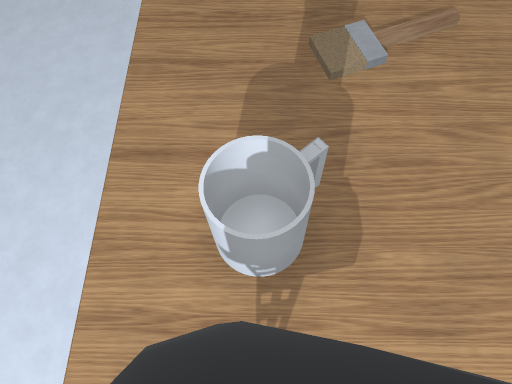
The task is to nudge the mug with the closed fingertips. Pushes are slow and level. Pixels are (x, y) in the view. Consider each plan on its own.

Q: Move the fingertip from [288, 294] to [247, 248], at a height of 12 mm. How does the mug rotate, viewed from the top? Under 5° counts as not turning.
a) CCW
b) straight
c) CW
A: c

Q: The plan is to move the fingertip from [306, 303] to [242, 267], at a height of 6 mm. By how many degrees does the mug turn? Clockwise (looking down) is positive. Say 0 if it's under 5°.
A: 23

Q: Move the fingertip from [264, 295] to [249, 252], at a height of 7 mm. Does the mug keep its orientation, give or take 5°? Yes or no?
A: No

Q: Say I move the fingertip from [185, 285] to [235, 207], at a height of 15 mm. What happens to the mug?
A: It slides, and turns clockwise by about 35° (seen from above).

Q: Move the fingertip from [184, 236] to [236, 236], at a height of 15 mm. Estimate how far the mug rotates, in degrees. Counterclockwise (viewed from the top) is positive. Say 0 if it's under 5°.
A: 6

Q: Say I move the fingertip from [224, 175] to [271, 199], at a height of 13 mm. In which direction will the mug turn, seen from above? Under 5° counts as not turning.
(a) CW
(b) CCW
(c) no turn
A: a
